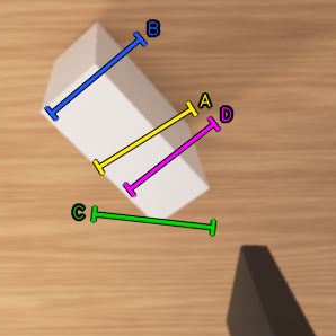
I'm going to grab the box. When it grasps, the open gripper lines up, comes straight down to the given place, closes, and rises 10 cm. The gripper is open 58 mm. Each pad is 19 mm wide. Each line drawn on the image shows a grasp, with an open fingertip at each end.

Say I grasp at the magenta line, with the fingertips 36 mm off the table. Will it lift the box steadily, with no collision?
Yes
